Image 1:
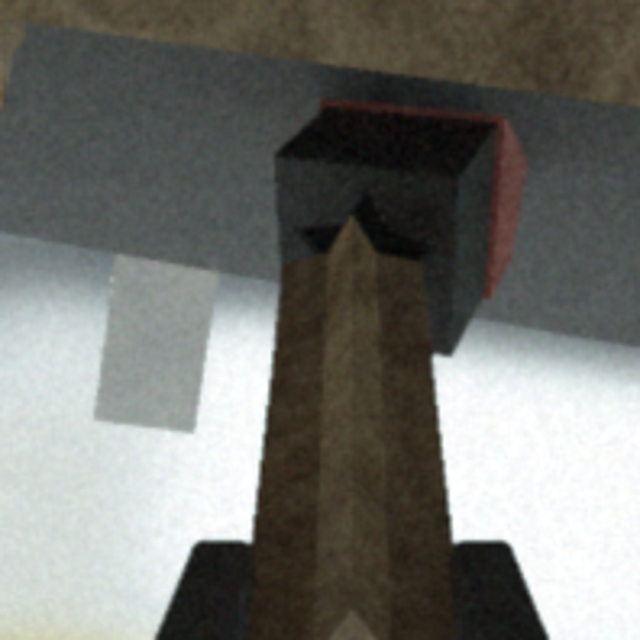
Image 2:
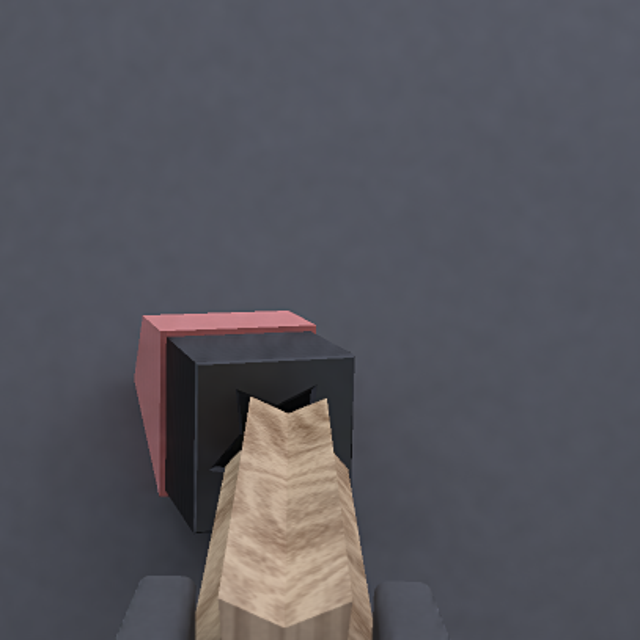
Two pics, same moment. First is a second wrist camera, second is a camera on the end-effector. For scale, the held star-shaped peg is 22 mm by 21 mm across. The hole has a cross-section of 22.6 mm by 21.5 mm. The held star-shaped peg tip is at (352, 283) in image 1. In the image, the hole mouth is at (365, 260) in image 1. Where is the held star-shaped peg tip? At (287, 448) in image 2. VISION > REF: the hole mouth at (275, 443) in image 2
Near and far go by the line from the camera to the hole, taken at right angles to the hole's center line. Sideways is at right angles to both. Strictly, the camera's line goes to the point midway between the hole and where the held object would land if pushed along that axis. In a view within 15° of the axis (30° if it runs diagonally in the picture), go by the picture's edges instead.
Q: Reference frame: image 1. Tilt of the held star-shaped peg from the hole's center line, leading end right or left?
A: Left
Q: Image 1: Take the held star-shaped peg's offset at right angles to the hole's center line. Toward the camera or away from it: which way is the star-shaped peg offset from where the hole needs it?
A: Away
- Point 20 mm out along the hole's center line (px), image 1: (324, 314)
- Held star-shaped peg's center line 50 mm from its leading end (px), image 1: (352, 466)
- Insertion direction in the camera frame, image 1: [0.31, -0.57, 0.76]
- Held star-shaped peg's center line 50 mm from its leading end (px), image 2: (285, 551)
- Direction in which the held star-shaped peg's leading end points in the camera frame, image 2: [0.00, -0.11, 0.99]
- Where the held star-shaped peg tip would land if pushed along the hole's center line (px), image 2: (276, 438)
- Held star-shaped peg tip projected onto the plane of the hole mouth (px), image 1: (364, 265)
